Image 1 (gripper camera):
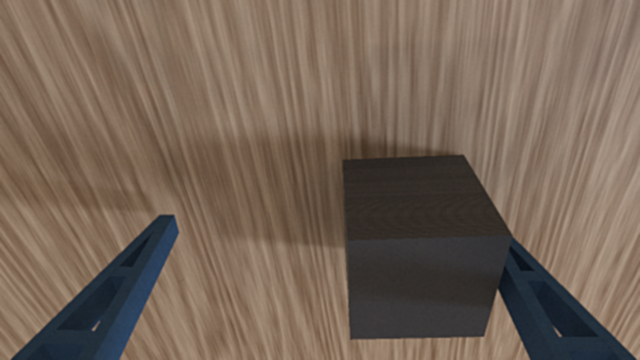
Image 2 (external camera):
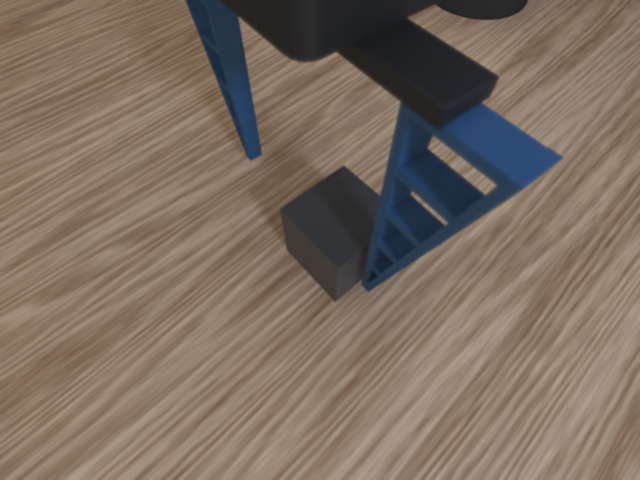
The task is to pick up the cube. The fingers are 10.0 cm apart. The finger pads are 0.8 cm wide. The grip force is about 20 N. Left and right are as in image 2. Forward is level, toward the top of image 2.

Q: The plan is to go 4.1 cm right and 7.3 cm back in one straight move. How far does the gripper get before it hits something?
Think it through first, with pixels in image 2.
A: Path of the gripper's tip: (306, 212) to (396, 350)
Height above the table: 1.0 cm to 1.0 cm
After 5.8 cm, a finger hits the cube at (306, 190).
Answer: About 5.8 cm
